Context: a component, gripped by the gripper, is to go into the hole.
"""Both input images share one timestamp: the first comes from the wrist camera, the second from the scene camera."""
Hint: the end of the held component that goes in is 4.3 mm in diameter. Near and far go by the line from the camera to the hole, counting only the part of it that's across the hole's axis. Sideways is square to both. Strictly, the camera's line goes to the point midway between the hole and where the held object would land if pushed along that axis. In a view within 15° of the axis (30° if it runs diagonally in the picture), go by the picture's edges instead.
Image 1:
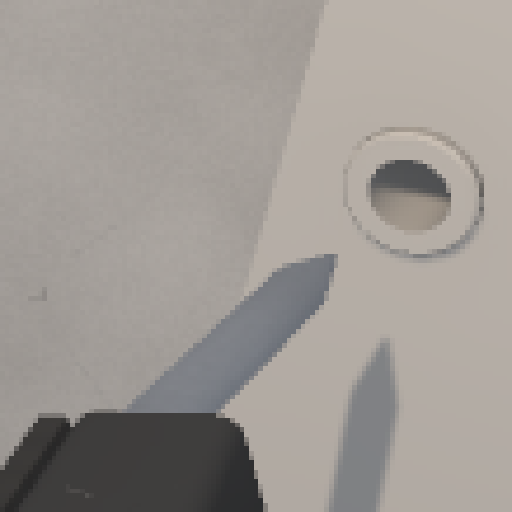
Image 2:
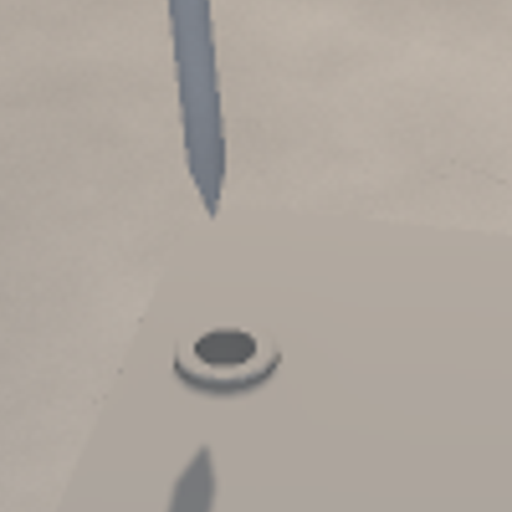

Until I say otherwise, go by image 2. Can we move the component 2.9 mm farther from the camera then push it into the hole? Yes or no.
No. That move goes the wrong way. Swing the component's tail end 3° right and 5° closer to the camera, pivoting on its tip. Move the component 2.9 mm closer to the camera. Then slide it straight in.
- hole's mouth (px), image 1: [409, 196]
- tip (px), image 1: [333, 256]
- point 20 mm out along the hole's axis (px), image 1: [324, 312]
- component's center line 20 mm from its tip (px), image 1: [211, 372]
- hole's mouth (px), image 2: [225, 348]
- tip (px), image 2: [213, 215]
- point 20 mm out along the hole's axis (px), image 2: [217, 201]
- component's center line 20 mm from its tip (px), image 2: [194, 51]
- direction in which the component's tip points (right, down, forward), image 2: [0.07, 0.79, 0.61]
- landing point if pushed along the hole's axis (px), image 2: [220, 333]
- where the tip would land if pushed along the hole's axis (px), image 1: [402, 166]
